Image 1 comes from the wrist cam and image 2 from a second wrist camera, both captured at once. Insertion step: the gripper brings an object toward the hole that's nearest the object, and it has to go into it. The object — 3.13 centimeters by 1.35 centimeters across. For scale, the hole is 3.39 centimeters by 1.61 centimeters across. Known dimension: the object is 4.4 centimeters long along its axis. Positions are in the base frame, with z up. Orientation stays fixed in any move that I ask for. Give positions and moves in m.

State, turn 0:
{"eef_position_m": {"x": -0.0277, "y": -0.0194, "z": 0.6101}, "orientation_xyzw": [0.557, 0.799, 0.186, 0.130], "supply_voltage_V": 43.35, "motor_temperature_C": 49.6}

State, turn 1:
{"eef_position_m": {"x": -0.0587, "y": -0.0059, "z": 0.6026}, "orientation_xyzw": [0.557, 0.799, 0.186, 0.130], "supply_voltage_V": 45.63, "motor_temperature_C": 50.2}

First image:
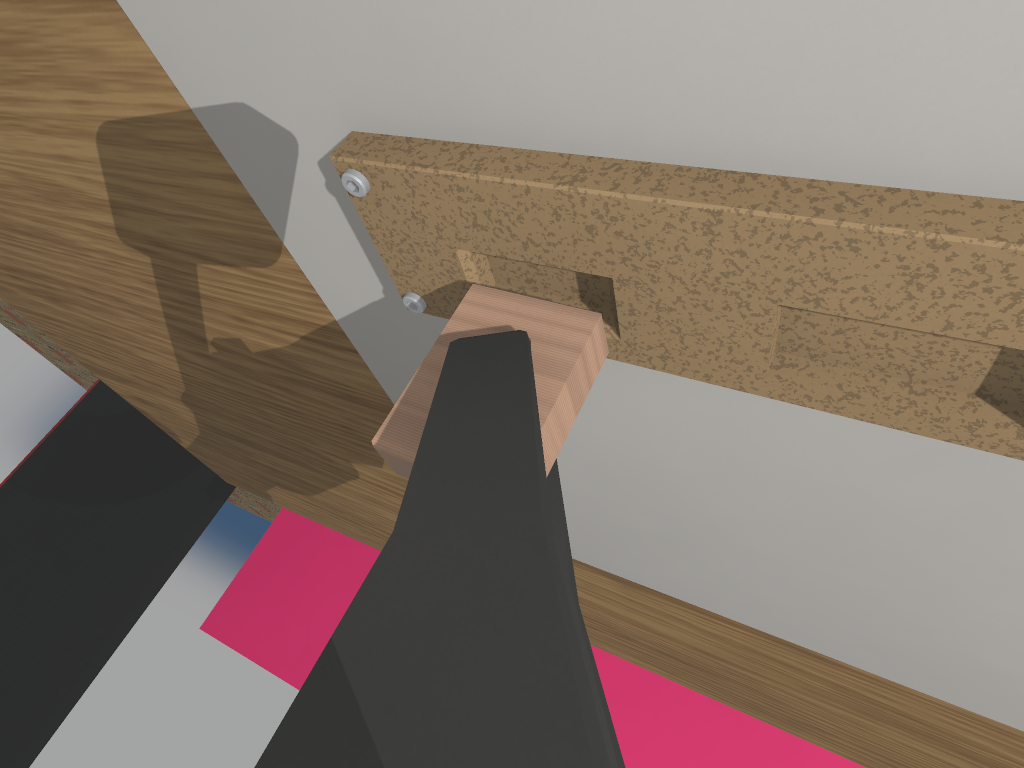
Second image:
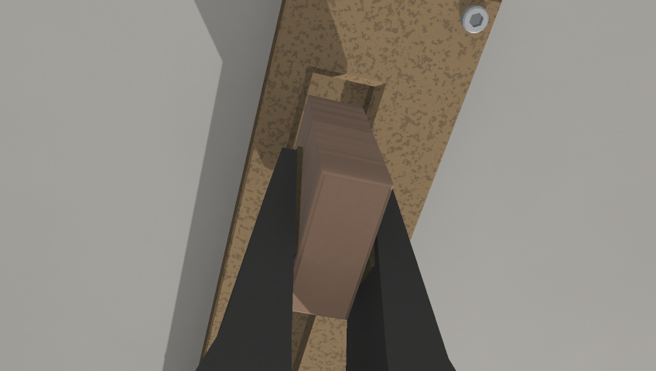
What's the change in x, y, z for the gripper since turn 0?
{"x": -0.0310, "y": 0.0135, "z": -0.0075}
